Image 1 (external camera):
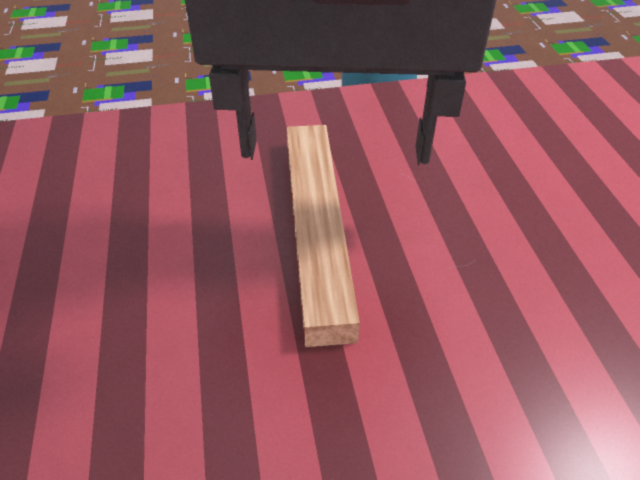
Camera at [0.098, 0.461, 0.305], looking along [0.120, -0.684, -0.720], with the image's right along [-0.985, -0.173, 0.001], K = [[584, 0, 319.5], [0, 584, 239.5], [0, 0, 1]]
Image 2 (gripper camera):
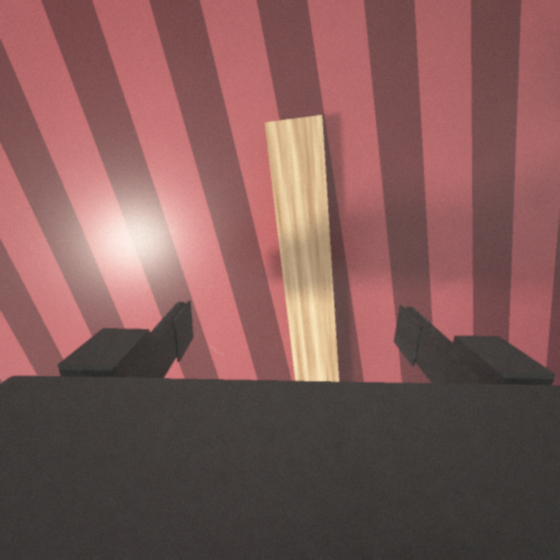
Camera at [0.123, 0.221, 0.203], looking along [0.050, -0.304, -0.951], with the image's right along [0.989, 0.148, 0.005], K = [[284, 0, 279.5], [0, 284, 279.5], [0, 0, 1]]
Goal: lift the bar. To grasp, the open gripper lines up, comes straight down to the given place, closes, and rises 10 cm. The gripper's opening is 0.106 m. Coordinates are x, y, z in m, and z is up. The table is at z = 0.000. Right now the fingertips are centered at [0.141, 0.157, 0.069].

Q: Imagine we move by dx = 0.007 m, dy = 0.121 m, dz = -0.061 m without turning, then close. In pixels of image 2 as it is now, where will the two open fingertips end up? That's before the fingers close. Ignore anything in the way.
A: [245, 92] and [423, 98]

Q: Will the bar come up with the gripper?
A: No

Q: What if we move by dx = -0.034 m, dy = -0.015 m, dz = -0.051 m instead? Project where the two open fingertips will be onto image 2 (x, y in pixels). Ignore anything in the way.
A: [162, 300] and [314, 303]

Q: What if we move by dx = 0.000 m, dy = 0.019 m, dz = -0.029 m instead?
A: [208, 268] and [386, 272]
